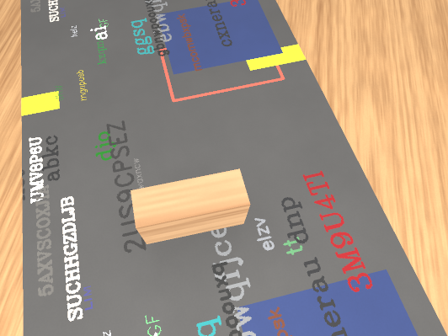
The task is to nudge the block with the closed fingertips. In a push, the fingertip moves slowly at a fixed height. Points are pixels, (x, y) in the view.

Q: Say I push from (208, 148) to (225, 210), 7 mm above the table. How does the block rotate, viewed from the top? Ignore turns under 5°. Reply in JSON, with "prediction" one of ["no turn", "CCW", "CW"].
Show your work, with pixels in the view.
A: In the view, it goes mostly down.
The center of mass is at (191, 208). Projected to the push's height, it's at (191, 213).
The push's line passes right of the center of mass.
Pushing down, right of the center of mass, turns it clockwise.
Answer: {"prediction": "CW"}
